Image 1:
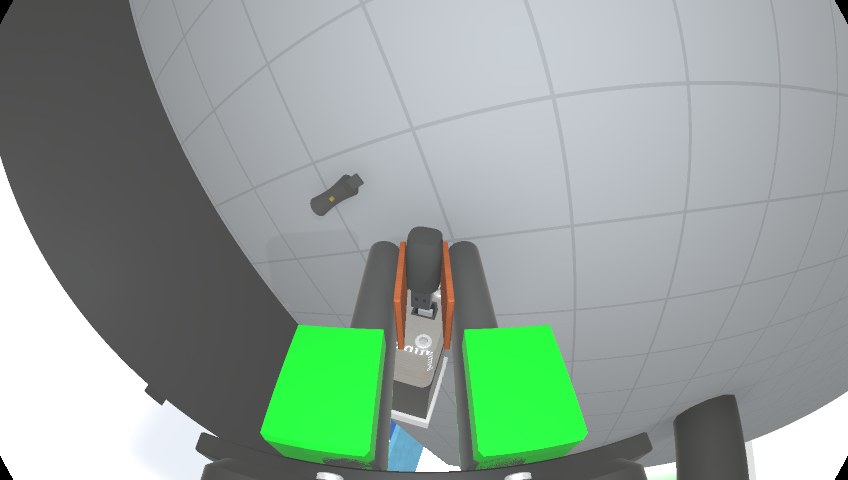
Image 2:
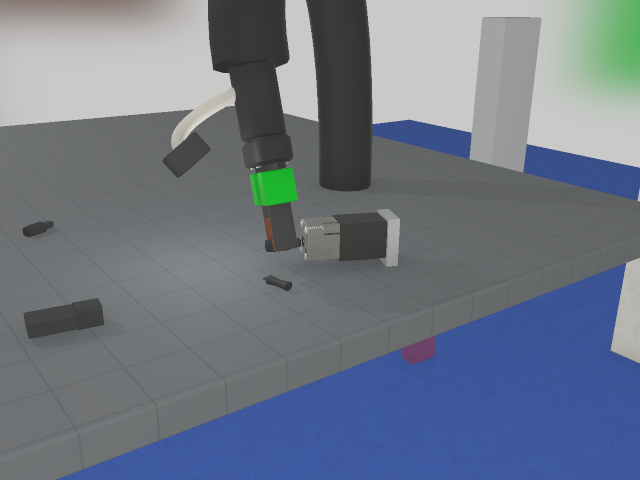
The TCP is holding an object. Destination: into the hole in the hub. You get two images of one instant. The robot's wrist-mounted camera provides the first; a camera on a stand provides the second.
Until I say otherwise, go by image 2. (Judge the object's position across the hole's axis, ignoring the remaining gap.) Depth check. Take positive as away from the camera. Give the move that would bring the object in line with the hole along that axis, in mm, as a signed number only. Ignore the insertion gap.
+1.5
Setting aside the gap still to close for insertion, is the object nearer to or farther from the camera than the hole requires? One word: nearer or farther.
nearer
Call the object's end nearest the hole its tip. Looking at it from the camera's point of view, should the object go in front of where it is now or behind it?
behind
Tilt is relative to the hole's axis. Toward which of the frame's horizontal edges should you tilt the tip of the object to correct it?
Toward the bottom edge
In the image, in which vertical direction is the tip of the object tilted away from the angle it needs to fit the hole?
Up
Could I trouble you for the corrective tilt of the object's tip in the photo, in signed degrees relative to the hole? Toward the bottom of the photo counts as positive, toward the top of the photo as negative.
+2°
